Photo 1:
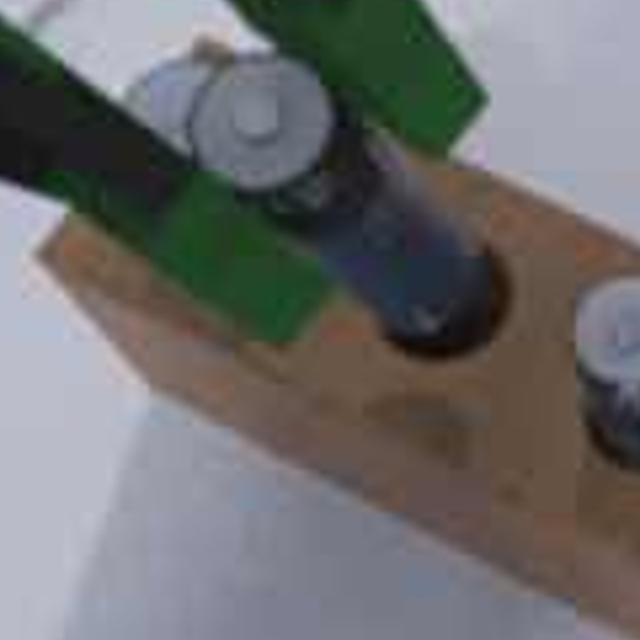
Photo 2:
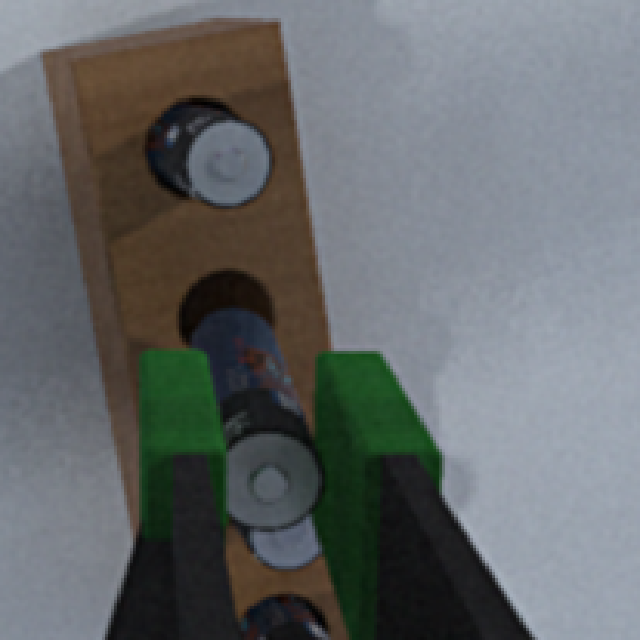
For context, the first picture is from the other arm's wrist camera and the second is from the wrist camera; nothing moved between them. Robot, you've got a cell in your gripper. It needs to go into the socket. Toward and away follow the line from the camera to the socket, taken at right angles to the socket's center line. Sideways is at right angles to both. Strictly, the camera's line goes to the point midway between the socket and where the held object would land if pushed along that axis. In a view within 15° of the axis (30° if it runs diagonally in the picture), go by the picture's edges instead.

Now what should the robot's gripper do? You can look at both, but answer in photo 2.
Tilt the cell's rear end 10° to the right and 4° toward the top of the picture, pivoting on its leading end. Shift the cell 0.0019 m to the right and 0.0020 m toward the top of the picture. Then slide it straight in.
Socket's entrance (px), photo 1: (441, 297)
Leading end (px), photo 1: (419, 274)
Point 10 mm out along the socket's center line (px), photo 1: (422, 260)
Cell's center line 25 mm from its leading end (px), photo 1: (349, 206)
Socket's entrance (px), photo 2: (226, 319)
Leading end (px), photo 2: (233, 349)
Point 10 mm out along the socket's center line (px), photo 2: (241, 333)
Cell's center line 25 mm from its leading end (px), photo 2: (248, 406)
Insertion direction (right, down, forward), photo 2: [-0.14, -0.13, 0.98]
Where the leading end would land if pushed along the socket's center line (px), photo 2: (215, 331)
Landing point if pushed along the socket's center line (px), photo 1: (442, 318)
